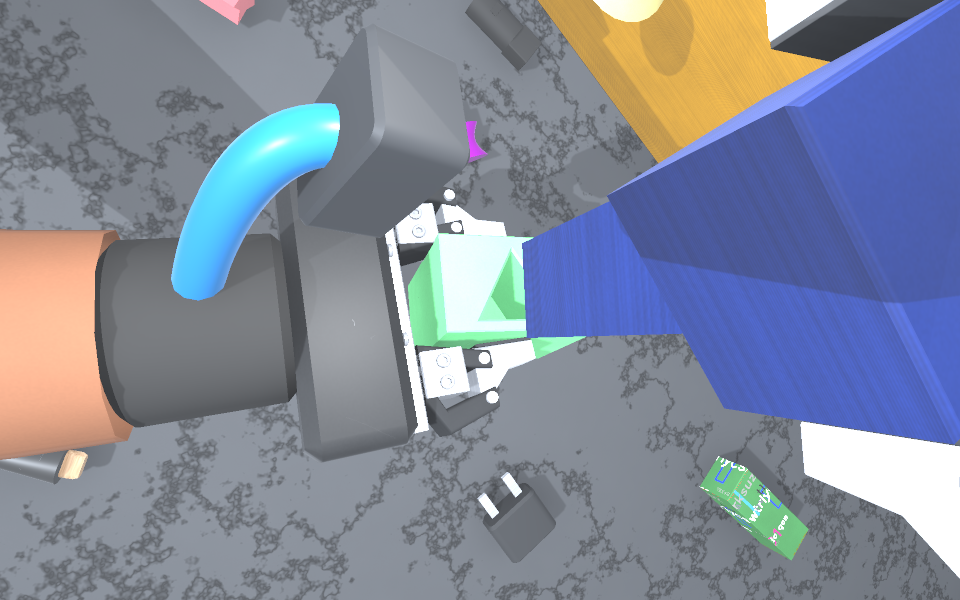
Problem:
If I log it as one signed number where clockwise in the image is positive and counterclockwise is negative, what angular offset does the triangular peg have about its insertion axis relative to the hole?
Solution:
-31°
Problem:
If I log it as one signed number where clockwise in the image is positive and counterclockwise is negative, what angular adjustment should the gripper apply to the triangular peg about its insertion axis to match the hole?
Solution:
31°
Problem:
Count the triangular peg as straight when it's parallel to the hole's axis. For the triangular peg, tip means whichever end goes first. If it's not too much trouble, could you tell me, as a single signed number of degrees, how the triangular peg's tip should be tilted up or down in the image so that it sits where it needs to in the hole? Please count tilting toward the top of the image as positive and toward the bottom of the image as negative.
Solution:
-13°
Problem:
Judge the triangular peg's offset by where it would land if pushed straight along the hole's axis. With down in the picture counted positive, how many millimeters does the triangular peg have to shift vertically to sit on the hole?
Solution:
-6.6 mm
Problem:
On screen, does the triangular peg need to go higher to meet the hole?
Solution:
Yes
